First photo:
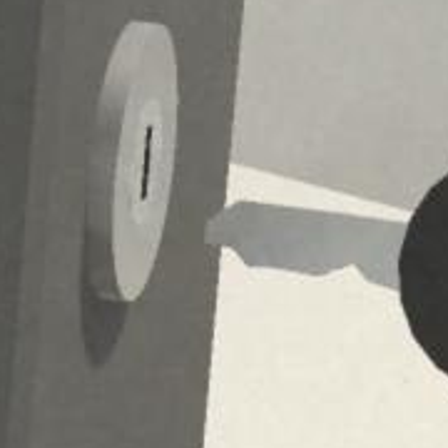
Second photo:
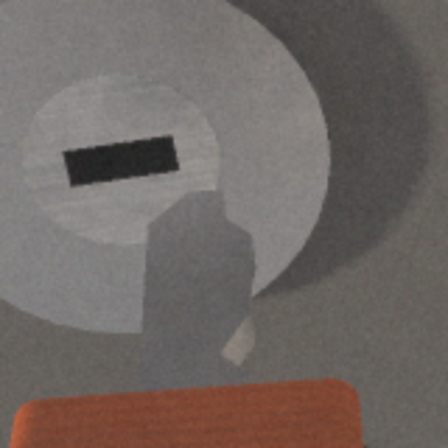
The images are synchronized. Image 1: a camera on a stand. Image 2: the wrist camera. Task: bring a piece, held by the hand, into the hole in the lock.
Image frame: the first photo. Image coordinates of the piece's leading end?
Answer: (209, 231)

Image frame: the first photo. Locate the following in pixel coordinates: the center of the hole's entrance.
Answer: (146, 162)

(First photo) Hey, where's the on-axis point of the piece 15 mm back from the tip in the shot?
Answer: (354, 251)

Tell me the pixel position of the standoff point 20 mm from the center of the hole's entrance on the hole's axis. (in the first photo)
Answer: (344, 186)

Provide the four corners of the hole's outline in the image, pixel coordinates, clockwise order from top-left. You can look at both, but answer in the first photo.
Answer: (146, 127), (152, 124), (146, 197), (139, 201)

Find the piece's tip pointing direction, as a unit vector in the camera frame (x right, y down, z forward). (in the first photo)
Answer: [-0.98, -0.13, 0.16]

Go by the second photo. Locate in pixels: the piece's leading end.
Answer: (207, 206)

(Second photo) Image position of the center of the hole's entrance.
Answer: (121, 160)

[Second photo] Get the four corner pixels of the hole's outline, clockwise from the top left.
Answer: (62, 150), (172, 134), (180, 170), (71, 187)

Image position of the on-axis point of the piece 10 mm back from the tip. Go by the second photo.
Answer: (205, 311)

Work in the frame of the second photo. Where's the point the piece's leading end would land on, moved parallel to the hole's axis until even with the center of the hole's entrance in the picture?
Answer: (211, 149)

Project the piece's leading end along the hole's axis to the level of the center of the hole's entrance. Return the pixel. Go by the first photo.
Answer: (140, 223)

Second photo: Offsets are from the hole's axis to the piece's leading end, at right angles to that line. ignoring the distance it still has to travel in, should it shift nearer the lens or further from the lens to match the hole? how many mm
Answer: further from the lens, 1.5 mm

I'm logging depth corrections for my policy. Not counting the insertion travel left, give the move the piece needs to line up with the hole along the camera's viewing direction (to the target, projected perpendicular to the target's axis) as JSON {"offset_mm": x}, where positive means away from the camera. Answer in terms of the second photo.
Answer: {"offset_mm": 1.5}

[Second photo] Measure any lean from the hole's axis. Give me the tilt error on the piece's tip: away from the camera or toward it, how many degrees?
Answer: Toward the camera, 6.1°

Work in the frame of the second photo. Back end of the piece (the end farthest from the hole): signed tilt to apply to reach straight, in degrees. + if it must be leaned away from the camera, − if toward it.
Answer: -6.1°

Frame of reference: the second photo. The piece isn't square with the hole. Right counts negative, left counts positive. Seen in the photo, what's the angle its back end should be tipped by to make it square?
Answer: 1.8°

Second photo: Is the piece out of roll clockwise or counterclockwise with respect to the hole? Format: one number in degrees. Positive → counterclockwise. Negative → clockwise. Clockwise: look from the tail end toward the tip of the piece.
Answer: -5.2

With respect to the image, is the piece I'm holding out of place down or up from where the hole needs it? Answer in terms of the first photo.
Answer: down
